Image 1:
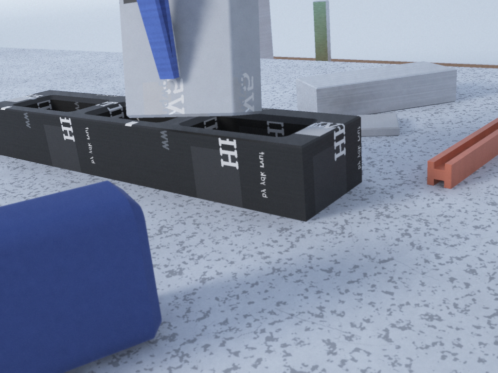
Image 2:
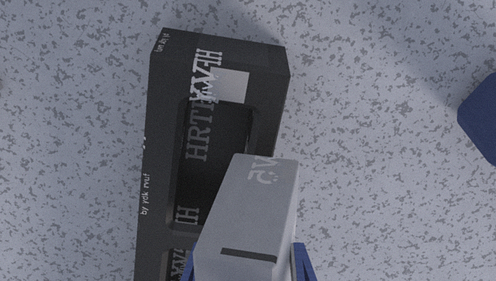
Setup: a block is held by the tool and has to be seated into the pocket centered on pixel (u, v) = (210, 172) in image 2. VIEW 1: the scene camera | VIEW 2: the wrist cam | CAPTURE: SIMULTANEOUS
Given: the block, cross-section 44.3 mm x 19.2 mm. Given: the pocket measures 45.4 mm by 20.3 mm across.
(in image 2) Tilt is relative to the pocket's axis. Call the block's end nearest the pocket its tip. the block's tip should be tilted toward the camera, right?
no

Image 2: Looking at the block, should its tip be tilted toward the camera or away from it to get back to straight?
away

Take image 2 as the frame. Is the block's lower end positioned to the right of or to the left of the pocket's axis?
Right

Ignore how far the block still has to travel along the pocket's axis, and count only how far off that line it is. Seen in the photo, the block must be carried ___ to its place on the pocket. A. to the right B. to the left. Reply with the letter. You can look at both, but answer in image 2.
B

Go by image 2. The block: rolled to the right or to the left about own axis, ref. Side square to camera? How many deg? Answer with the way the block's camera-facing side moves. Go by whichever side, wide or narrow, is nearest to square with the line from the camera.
Left, 11°

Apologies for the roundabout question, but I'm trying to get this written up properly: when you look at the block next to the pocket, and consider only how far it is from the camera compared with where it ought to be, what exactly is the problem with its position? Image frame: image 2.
It's too far from the camera

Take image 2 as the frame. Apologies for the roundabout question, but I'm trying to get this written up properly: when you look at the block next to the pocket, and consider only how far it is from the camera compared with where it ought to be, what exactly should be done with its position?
Move it closer to the camera

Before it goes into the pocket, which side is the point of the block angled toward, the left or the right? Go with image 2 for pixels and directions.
It's angled toward the right.

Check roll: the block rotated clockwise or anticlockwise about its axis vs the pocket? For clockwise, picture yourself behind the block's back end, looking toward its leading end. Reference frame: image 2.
Anticlockwise
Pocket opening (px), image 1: (246, 122)
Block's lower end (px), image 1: (193, 115)
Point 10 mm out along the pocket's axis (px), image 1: (243, 95)
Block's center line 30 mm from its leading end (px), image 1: (189, 26)
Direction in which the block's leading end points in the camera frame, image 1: [0.03, 0.99, 0.15]
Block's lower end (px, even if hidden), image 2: (265, 213)
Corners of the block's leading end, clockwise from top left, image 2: (237, 154), (296, 161), (290, 266), (239, 258)
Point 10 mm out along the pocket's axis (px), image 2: (208, 191)
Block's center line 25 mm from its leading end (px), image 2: (248, 274)
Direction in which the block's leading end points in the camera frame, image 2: [0.21, -0.53, 0.82]
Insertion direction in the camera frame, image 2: [0.00, -0.50, 0.87]
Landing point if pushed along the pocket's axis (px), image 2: (264, 201)
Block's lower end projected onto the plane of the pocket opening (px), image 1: (195, 133)
